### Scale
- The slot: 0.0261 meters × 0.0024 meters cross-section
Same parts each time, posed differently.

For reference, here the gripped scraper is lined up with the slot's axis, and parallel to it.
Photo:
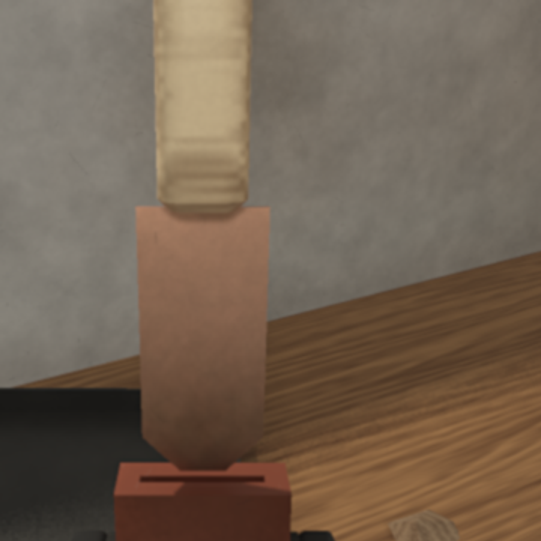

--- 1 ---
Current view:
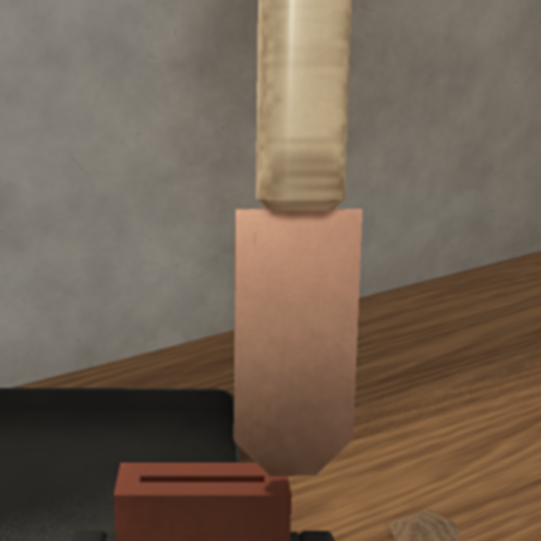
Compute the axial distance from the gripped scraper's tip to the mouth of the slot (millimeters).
0.8 mm

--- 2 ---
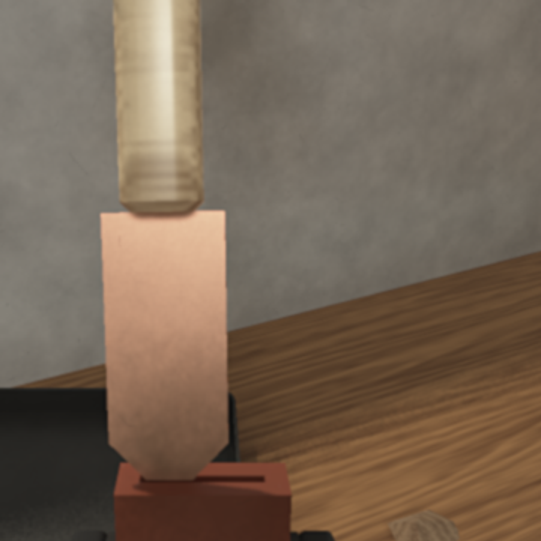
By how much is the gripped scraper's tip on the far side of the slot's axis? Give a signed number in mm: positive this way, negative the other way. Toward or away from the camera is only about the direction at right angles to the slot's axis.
-0.8
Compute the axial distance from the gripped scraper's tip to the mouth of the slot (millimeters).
0.3 mm

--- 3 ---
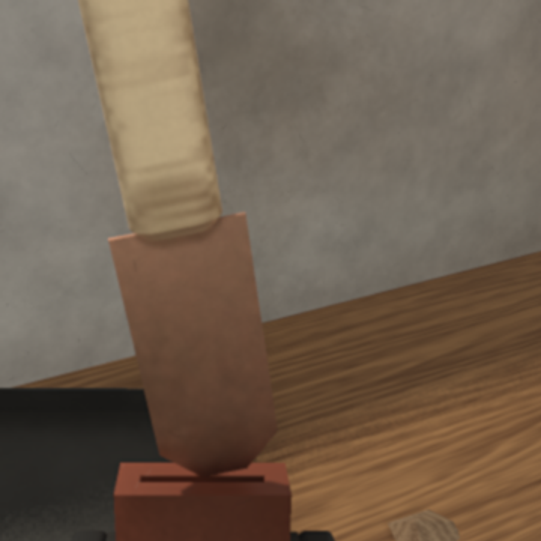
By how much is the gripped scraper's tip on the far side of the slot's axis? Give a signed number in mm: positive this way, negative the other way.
0.9
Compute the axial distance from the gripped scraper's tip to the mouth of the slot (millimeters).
1.0 mm

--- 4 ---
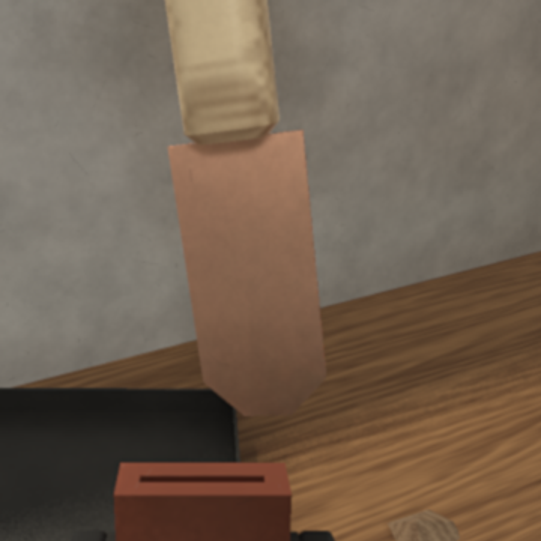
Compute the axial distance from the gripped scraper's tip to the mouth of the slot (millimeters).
15.0 mm

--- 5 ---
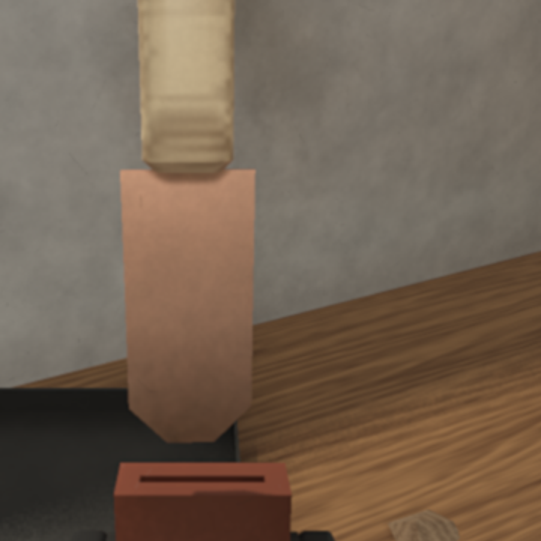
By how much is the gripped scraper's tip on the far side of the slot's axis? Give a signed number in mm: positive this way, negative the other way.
0.1
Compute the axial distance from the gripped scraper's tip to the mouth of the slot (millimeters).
8.7 mm

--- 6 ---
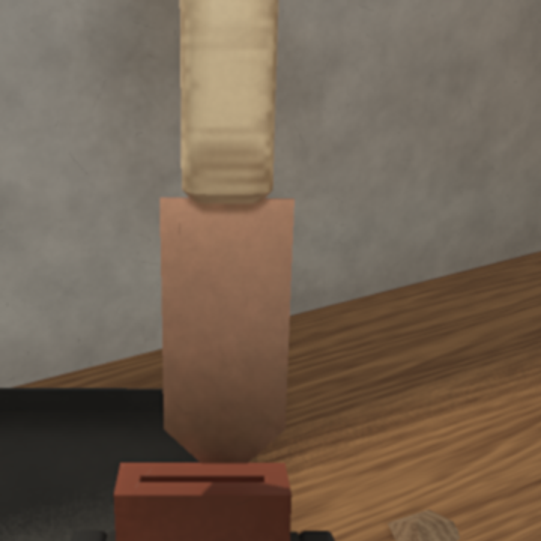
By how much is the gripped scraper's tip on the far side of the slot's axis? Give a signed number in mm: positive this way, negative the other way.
0.4
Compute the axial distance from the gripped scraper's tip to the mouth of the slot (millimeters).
3.6 mm
